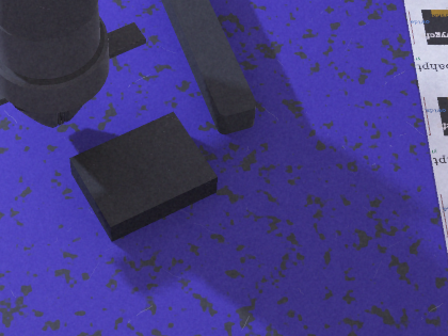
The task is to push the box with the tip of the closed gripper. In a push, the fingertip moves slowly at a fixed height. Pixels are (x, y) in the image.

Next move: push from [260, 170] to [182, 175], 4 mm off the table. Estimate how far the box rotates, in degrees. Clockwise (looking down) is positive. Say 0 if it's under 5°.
0
